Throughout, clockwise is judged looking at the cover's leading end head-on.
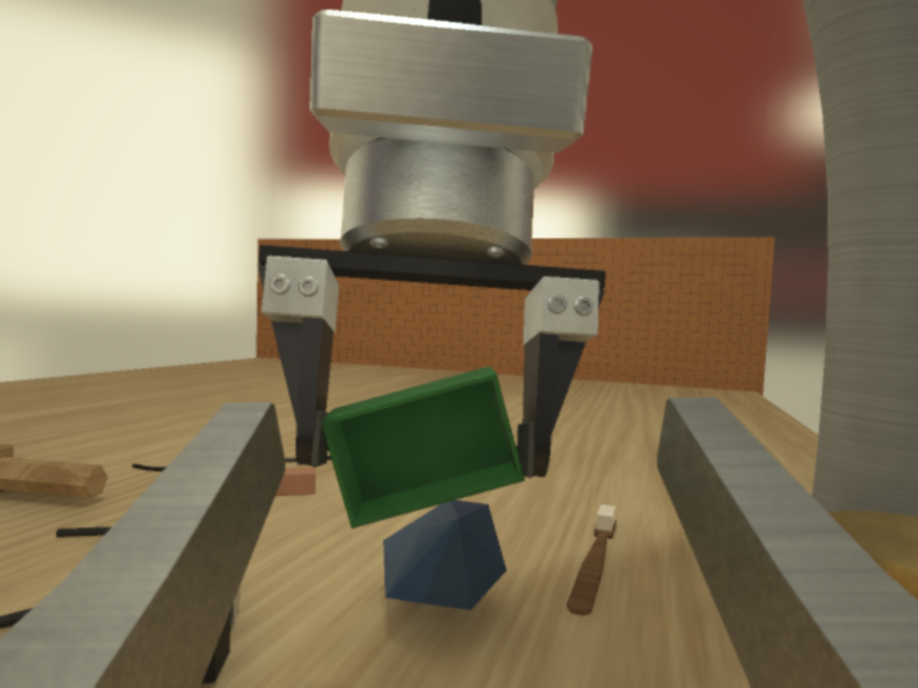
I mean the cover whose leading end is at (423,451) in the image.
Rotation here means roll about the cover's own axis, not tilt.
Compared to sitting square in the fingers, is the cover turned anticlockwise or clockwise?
Anticlockwise
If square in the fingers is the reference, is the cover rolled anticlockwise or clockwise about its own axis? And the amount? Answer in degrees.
19° anticlockwise
